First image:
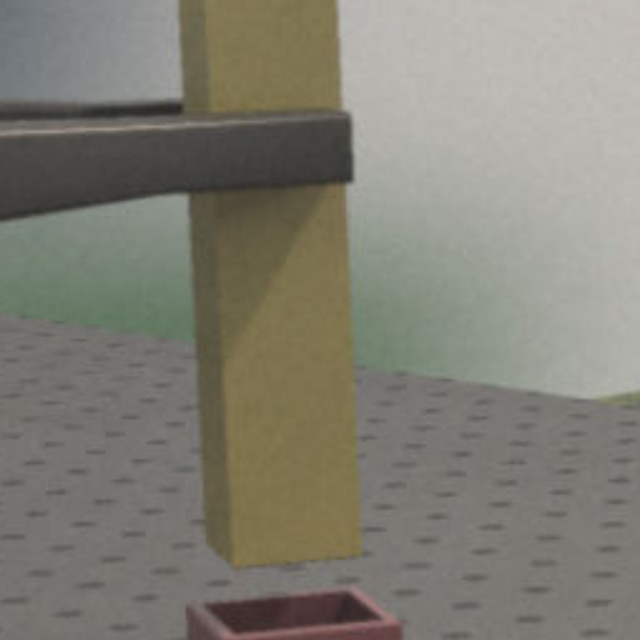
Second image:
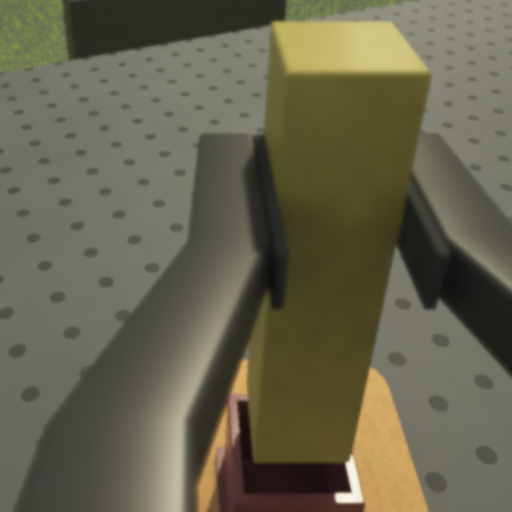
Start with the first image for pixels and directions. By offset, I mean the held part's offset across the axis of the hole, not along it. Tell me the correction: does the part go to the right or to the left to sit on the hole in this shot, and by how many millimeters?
To the right, 1.0 millimeters
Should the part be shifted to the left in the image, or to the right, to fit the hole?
It should be shifted to the right.
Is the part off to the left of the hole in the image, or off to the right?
It's off to the left.
